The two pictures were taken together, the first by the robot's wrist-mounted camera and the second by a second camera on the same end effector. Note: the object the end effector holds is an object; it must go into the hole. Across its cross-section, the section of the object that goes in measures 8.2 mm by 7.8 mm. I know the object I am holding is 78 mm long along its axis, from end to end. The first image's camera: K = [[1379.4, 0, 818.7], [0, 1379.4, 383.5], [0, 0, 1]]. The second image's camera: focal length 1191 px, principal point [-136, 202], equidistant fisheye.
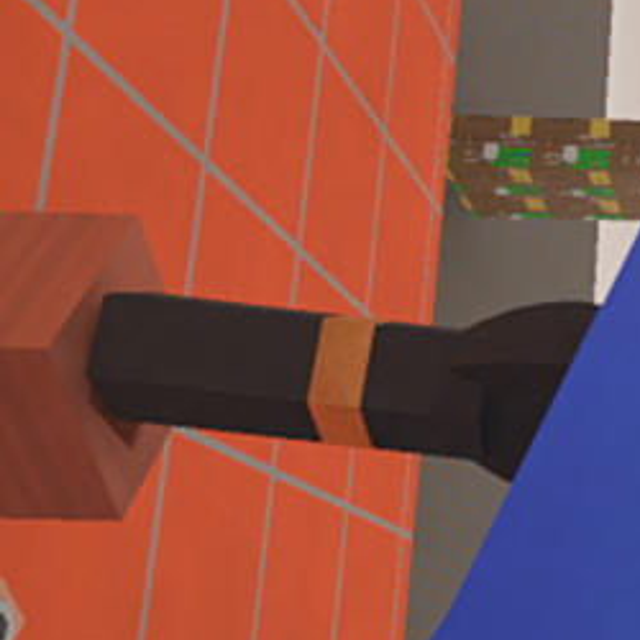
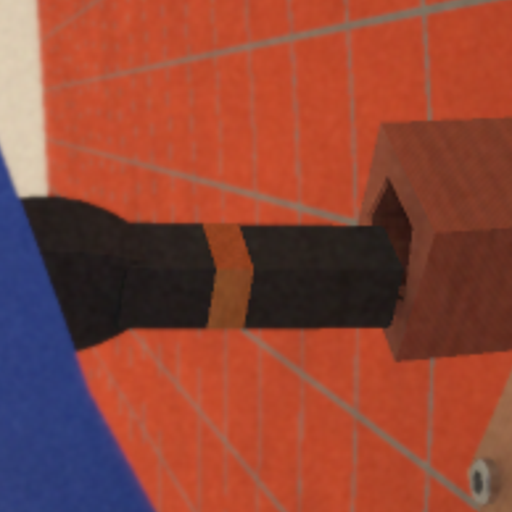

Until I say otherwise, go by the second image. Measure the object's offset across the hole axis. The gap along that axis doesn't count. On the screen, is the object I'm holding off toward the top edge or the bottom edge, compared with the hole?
bottom
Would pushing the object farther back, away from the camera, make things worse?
Yes
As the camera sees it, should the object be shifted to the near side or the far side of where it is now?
the near side
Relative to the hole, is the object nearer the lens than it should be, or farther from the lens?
Farther
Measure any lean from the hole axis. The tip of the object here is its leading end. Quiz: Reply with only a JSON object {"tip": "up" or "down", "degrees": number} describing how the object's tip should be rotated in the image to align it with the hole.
{"tip": "up", "degrees": 4}
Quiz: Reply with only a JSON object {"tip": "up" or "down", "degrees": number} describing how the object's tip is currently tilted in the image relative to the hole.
{"tip": "down", "degrees": 4}
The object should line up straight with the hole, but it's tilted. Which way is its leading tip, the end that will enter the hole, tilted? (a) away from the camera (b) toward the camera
a
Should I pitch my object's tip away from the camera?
No.
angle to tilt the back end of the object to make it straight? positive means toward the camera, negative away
-5°
